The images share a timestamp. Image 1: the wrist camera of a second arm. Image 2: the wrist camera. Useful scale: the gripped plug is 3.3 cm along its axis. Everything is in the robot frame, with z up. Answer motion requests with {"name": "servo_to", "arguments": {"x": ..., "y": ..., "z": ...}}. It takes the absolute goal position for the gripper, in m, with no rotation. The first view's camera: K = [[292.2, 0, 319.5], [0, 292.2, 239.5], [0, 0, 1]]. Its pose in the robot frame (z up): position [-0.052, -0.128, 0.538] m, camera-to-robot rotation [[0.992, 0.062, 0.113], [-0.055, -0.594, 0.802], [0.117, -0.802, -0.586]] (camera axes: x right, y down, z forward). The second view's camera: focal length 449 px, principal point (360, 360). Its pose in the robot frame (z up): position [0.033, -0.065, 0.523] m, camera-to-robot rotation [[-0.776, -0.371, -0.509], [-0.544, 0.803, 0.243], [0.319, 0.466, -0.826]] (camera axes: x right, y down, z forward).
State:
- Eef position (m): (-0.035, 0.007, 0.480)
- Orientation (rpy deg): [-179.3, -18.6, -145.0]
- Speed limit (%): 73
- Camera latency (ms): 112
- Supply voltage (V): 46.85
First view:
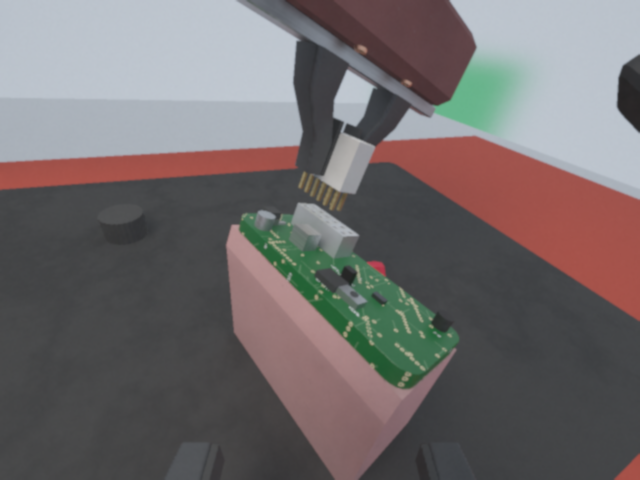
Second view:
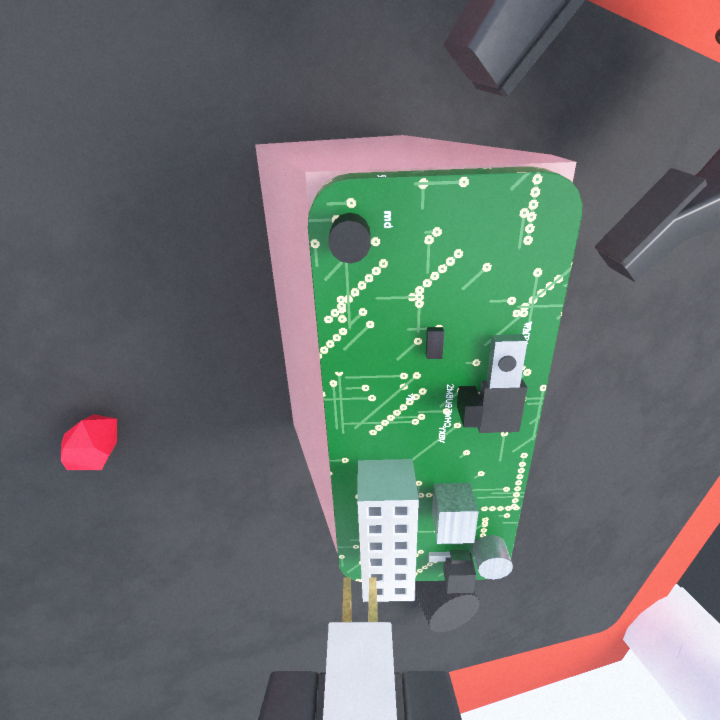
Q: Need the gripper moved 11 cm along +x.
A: {"name": "servo_to", "arguments": {"x": 0.075, "y": 0.007, "z": 0.480}}
